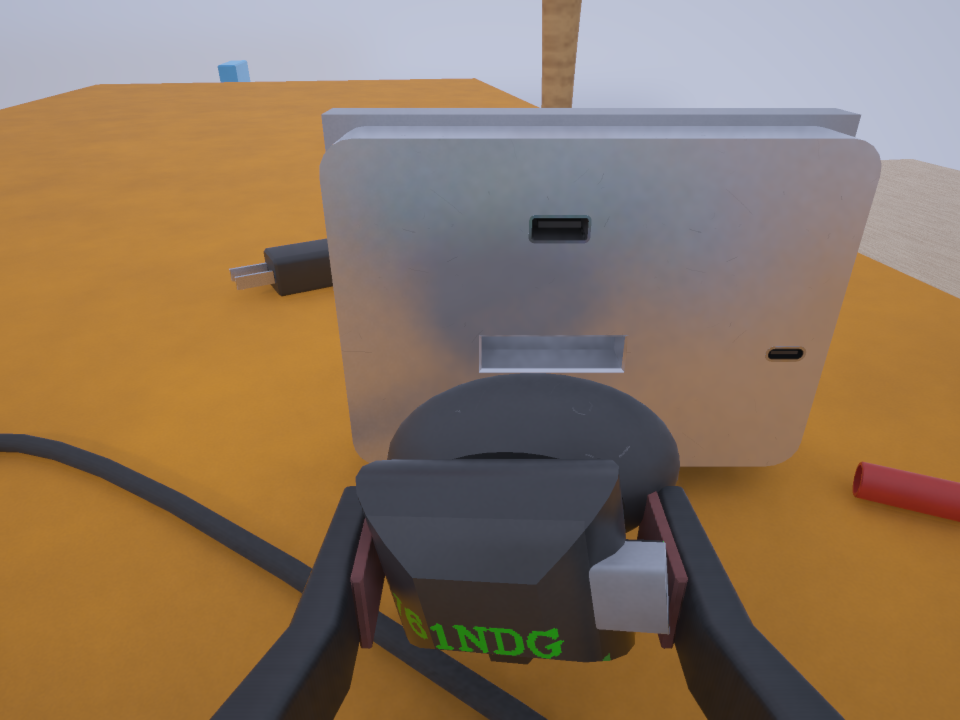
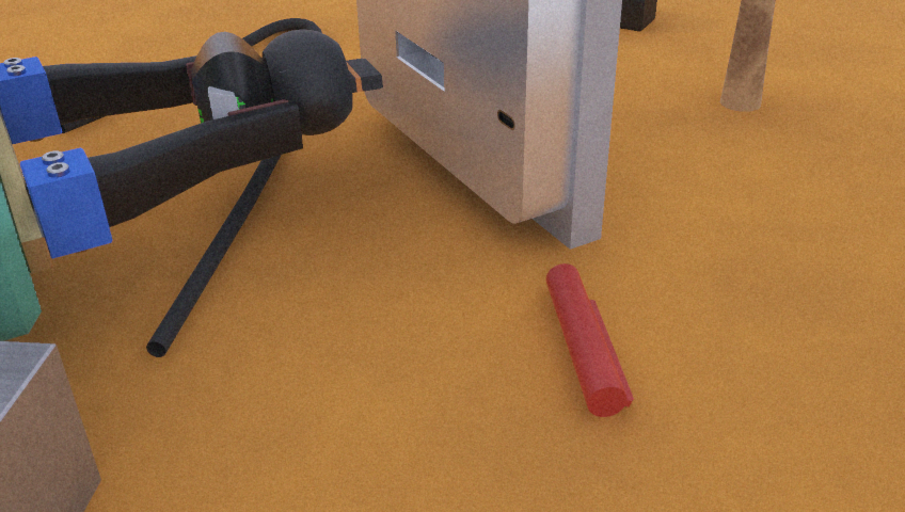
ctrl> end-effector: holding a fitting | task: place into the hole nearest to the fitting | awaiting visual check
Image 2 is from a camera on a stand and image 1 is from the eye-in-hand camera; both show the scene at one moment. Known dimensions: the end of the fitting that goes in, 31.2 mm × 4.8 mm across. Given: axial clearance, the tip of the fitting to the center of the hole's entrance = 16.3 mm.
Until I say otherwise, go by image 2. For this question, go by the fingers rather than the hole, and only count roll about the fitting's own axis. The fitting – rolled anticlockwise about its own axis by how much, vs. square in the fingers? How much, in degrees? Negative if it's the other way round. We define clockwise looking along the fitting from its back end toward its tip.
10

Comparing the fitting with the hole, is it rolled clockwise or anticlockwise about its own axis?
Anticlockwise

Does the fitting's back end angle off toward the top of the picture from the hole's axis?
Yes

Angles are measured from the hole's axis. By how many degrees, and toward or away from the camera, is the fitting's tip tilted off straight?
12 degrees, toward the camera.

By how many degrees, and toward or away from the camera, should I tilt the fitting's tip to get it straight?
12 degrees, away from the camera.

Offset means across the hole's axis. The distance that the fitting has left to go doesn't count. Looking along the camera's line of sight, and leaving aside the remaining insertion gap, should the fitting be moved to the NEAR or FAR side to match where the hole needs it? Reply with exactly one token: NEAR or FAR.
NEAR

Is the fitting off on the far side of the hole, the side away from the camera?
Yes

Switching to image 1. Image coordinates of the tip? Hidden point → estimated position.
[544, 396]

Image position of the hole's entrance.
[552, 354]

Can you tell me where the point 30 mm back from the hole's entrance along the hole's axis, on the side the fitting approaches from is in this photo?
[566, 421]

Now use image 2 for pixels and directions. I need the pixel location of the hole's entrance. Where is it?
[418, 59]

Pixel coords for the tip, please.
[373, 72]

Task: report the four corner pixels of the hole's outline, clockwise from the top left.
[396, 32], [442, 63], [443, 88], [397, 56]

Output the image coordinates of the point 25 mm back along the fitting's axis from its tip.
[303, 82]

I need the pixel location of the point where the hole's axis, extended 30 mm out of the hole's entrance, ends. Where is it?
[341, 76]

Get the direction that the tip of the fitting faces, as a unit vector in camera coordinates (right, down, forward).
[0.96, -0.18, 0.21]

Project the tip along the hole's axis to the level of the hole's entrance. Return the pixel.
[414, 63]

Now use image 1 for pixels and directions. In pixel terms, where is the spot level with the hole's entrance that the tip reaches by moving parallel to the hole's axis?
[539, 362]
